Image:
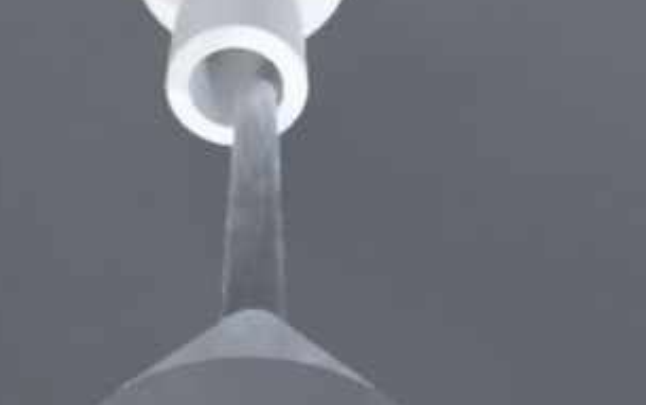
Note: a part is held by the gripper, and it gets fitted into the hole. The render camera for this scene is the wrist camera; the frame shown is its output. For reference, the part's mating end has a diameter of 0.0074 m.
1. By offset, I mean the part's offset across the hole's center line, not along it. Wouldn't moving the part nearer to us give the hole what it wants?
Yes
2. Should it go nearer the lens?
Yes
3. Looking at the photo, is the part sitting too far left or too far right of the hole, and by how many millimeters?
Too far right, 2.9 mm
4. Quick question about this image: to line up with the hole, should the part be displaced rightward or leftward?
It should be displaced leftward.
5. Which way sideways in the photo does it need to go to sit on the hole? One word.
left
